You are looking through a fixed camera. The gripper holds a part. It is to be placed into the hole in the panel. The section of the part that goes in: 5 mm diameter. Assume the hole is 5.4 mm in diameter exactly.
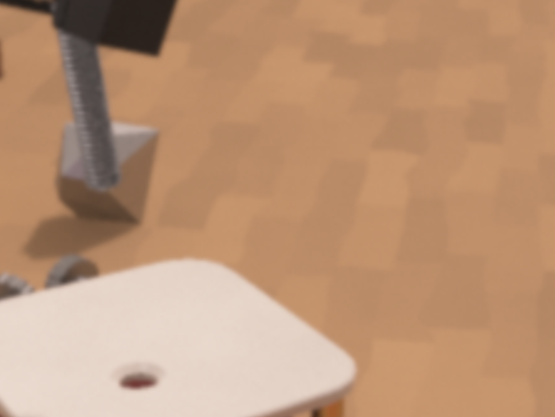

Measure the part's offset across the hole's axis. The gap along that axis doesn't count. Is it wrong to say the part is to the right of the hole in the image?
Yes
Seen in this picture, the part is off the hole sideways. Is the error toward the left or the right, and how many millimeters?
Toward the left, 3.6 mm
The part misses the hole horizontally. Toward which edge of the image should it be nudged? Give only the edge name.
right
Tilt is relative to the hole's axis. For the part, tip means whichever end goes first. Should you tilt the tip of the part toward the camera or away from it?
toward
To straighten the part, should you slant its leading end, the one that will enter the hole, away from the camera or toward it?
toward
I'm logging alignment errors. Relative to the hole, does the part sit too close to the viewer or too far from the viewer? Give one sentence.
It sits too far from the viewer.
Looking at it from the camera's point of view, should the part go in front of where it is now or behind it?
front
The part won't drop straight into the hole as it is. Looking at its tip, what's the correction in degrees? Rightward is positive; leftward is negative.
-7°
